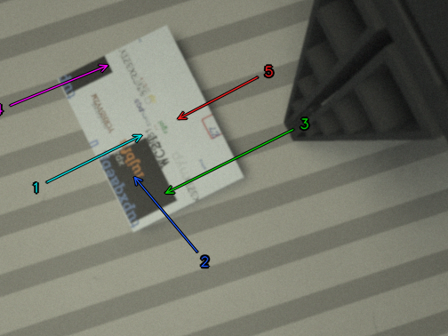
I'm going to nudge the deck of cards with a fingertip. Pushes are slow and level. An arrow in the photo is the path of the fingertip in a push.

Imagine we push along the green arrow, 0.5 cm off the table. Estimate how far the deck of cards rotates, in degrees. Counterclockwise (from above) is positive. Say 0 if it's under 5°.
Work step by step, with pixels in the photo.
The push goes from (293, 129) to (166, 192).
In the photo, it goes mostly left.
The center of mass is at (151, 132).
The push's line passes below the center of mass.
Pushing left, below the center of mass, turns it clockwise.
Answer: -36
